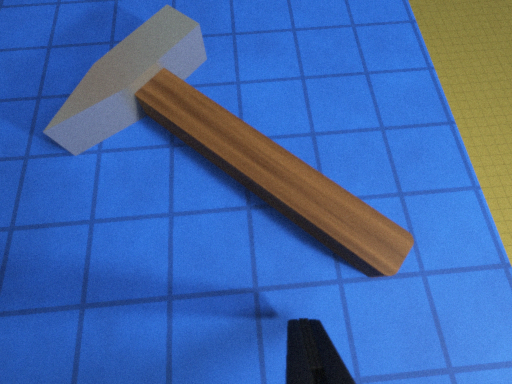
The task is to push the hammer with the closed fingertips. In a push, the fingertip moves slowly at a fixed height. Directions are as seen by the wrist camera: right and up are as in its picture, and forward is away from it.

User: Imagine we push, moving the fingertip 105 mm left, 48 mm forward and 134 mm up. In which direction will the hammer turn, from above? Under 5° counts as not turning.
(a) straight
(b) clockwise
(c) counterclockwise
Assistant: a

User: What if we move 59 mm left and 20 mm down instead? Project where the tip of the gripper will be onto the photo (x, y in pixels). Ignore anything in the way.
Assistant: (188, 365)

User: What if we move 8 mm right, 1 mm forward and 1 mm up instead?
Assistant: (319, 323)

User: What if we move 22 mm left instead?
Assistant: (260, 326)

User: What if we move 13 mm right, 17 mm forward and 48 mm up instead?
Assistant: (321, 227)
